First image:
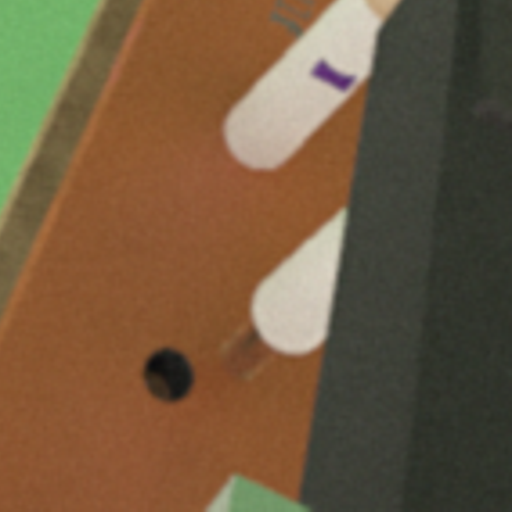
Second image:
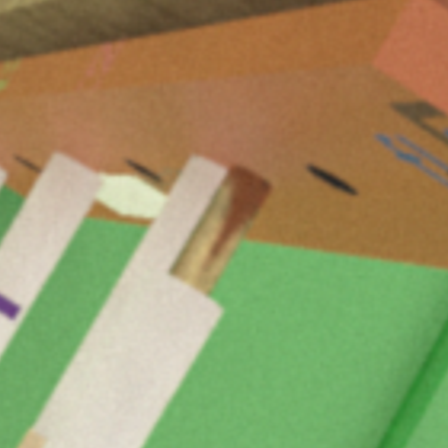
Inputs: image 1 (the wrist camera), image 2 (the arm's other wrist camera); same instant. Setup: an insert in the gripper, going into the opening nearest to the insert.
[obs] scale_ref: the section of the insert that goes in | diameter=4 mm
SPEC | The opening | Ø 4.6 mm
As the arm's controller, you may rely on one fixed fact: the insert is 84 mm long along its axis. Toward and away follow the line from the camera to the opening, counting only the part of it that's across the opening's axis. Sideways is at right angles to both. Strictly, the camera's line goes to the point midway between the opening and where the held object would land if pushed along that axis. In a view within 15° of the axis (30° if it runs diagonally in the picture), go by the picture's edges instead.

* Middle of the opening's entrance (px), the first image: (168, 375)
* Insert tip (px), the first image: (239, 358)
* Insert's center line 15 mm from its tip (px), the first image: (309, 295)
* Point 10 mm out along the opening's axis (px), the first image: (212, 334)
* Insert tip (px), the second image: (252, 175)
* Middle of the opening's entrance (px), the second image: (331, 180)
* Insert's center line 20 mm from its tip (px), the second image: (130, 381)
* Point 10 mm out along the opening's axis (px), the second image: (269, 284)
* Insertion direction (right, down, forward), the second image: [0.51, -0.86, 0.00]
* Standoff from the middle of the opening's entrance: 2.7 mm
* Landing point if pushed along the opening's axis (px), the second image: (269, 148)
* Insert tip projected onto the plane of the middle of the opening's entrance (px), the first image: (228, 368)

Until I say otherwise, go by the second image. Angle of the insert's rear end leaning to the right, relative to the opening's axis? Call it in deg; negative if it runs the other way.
0

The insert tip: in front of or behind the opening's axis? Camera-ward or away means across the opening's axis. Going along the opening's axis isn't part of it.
Behind

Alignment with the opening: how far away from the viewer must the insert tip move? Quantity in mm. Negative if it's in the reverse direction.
-1.2

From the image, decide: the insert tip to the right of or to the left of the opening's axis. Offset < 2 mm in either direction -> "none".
Left

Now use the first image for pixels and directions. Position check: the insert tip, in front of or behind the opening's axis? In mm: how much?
Behind, 4.9 mm

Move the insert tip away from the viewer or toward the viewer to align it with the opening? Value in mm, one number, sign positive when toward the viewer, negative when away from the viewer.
4.9
